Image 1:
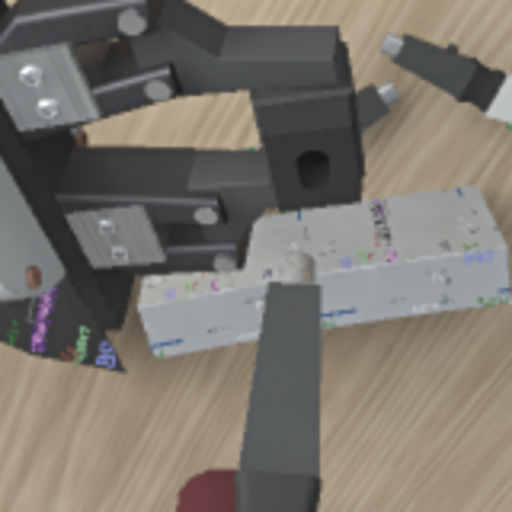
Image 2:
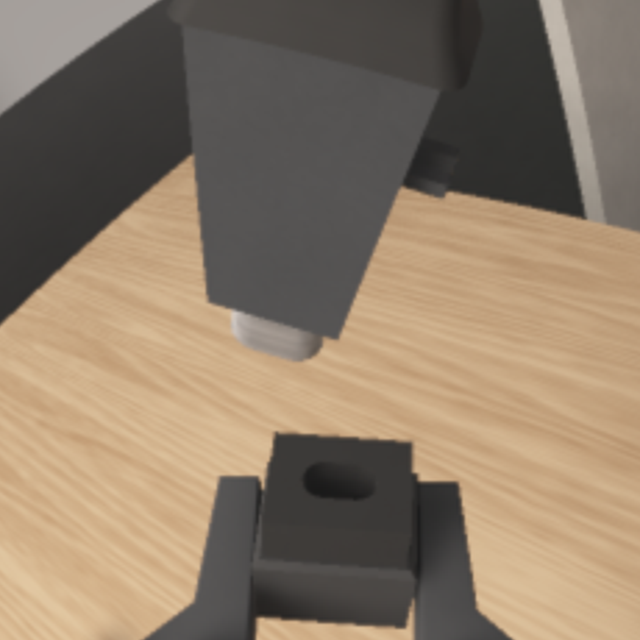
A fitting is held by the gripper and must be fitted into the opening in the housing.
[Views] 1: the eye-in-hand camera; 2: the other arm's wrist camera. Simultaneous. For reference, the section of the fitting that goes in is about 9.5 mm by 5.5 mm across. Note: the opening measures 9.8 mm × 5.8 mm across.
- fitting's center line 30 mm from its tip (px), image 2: (315, 99)
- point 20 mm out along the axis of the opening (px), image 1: (323, 251)
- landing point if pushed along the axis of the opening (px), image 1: (286, 145)
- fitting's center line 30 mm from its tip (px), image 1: (281, 447)
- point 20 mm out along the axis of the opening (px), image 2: (344, 374)
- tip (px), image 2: (277, 334)
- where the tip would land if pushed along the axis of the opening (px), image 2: (284, 501)
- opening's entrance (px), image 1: (314, 170)
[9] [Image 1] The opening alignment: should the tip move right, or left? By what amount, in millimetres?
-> right, 4.3 mm
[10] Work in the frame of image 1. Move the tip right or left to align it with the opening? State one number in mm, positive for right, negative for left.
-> 4.3
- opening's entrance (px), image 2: (340, 480)
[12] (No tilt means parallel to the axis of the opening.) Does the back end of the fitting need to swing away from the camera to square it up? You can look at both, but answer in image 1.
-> No
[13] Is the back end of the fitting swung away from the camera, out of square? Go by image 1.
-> Yes
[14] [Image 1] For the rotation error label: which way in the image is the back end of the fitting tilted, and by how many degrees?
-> Left, 8°
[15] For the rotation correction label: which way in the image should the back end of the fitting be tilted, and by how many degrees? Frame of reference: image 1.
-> Right, 8°
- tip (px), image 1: (296, 268)
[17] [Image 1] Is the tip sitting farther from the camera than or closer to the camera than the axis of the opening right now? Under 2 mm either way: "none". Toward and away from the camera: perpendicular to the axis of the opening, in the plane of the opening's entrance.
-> closer
